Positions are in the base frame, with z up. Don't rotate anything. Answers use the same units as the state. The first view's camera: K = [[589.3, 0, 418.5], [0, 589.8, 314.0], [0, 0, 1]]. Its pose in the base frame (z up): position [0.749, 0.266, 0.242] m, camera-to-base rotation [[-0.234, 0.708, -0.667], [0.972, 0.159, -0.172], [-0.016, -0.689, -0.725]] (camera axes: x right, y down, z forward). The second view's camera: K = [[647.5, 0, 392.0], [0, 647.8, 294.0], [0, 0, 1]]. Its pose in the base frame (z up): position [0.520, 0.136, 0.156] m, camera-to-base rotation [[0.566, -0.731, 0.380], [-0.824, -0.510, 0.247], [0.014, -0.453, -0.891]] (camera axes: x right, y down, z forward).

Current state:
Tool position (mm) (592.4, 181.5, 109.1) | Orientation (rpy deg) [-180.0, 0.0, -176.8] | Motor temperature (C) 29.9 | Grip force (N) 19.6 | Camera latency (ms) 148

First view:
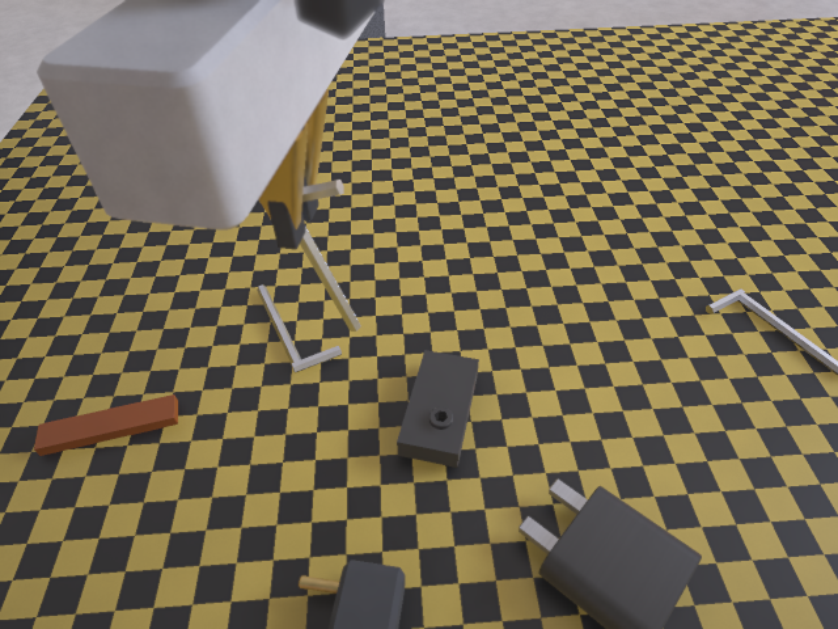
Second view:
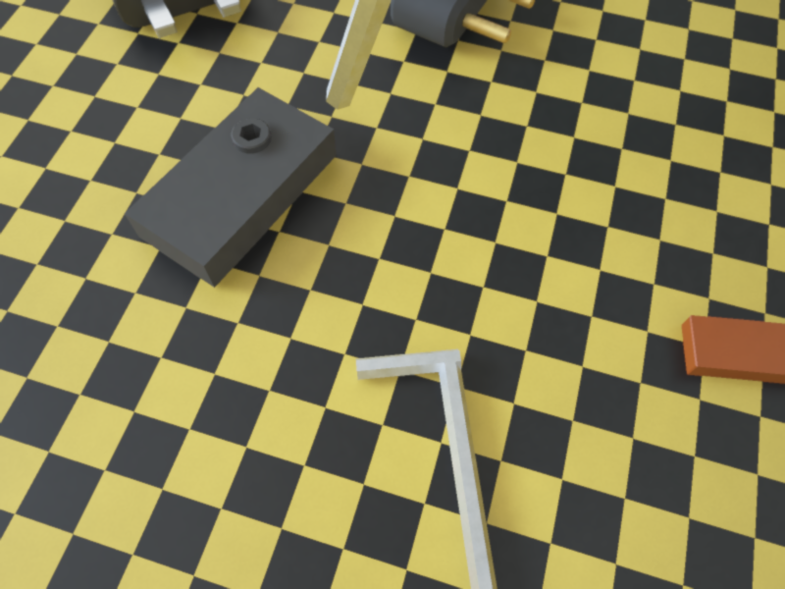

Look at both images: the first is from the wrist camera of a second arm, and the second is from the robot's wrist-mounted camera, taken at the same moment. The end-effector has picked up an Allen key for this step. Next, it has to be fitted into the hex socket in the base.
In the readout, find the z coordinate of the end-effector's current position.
109.1

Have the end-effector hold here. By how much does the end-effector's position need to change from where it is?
(0.0, 0.0, 0.0)
